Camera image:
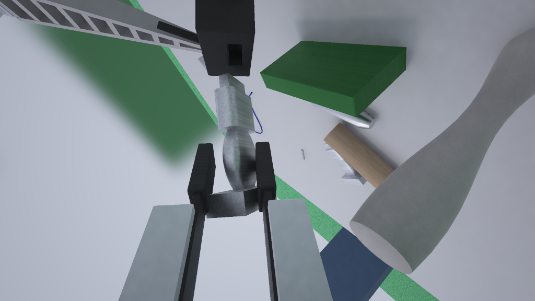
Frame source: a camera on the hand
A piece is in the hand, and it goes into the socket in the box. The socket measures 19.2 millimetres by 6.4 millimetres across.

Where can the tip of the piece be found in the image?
(232, 80)

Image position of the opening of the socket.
(235, 56)

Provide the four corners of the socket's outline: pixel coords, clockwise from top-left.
(227, 44), (242, 45), (241, 66), (229, 66)

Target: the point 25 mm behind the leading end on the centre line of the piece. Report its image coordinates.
(237, 127)

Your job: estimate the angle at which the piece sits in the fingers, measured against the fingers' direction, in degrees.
46°

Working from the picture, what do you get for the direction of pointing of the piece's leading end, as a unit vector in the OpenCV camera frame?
[-0.13, -0.99, 0.10]

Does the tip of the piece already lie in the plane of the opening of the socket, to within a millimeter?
No

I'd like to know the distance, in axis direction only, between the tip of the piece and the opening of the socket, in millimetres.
6 mm

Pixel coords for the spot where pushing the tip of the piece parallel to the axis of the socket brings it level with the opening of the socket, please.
(231, 69)

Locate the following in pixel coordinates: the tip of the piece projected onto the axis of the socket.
(235, 68)

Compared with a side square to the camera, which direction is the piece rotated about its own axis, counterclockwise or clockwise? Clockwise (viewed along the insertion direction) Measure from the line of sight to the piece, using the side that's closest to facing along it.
Counterclockwise

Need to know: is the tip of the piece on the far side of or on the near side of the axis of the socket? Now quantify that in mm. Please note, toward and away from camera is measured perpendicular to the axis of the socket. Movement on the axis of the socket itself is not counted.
Far side, 13 mm

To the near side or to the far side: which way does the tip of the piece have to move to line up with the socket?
Near side

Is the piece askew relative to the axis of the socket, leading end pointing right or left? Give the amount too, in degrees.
Left, 5°

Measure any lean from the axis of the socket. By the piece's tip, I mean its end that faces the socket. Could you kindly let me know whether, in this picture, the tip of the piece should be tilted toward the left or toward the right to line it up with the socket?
The tip should be tilted toward the right.

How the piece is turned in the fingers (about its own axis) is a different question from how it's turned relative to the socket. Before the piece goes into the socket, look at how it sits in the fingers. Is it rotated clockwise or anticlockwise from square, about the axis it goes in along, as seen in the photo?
It's rotated anticlockwise from square.

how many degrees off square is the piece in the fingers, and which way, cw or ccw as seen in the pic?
26° ccw

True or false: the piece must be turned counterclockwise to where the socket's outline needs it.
False

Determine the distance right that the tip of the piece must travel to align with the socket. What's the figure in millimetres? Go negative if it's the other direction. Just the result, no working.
2

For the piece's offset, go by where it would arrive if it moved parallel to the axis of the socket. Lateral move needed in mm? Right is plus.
2 mm
